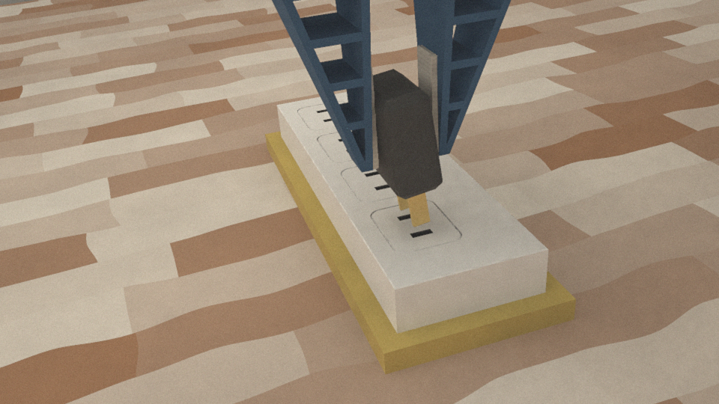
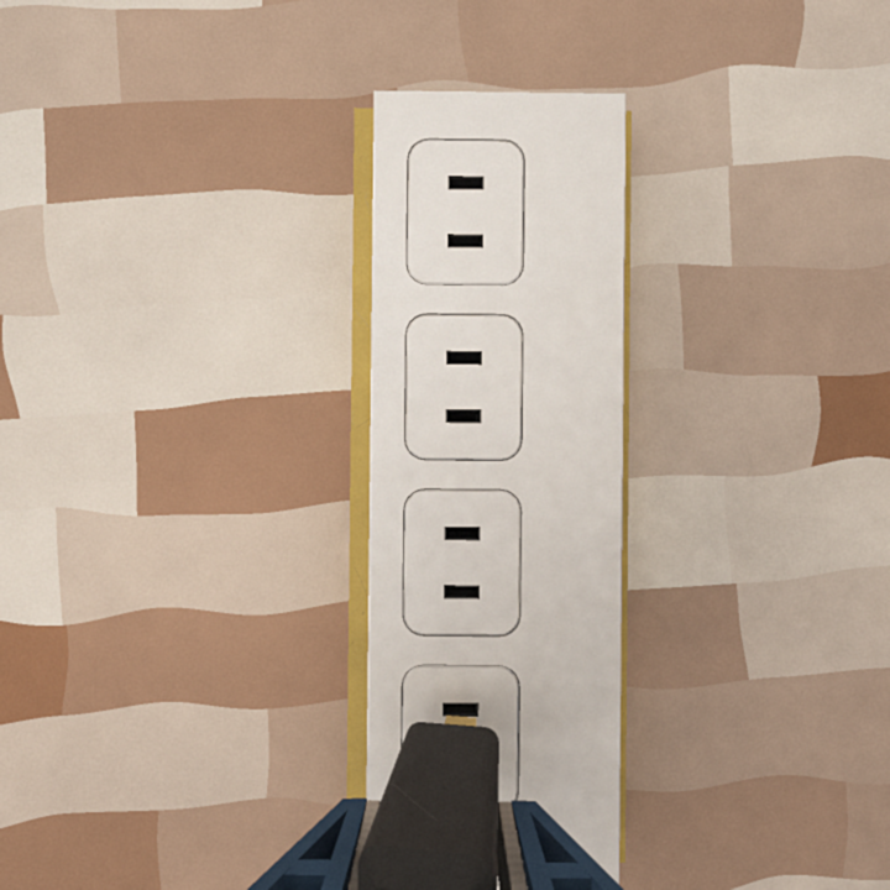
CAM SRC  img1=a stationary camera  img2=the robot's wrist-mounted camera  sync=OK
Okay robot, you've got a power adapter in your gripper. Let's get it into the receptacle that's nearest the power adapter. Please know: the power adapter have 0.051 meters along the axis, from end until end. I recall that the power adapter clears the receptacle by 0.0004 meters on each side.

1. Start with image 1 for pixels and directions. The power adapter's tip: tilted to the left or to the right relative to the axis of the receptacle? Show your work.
Tip at (414, 215)
50 mm back along its center line: (390, 87)
If it were straight, that would be at (409, 83)
The difference has a component of 18.6 px to the left
At about 3.1 px/mm, that's 18.6 / 3.1 = 6.0 mm
Its tail end leans asin(6.0 / 50) = 7° that way, so its tip points to the right
So: right

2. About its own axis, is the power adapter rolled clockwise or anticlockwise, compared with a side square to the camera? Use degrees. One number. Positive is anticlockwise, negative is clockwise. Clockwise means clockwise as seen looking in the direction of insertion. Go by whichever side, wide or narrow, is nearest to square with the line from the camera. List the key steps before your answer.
Across its tip, its midline runs from (406, 218) to (422, 212)
Square to the camera, that would run from (406, 217) to (423, 214)
So it's rolled about 16° anticlockwise
So: 16

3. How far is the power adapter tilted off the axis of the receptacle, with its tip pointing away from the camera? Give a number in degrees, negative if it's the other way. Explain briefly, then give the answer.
If it were straight, the power adapter would be seen about 59° from end-on
It's seen about 57° from end-on
Its tail end leans 59 - 57 = 2° nearer to the camera, so its tip points further from the camera
So: 2
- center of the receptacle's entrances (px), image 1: (414, 224)
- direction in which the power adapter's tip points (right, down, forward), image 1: [0.19, 0.84, 0.51]
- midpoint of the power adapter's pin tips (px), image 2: (461, 750)
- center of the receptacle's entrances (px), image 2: (460, 739)
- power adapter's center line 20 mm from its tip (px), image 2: (450, 812)
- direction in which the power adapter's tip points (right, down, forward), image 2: [0.12, 0.01, 0.99]
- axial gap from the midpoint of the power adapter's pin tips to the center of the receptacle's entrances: 3.9 mm
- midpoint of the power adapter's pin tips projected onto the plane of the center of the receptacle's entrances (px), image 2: (460, 739)
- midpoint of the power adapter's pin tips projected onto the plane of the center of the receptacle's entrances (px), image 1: (415, 225)
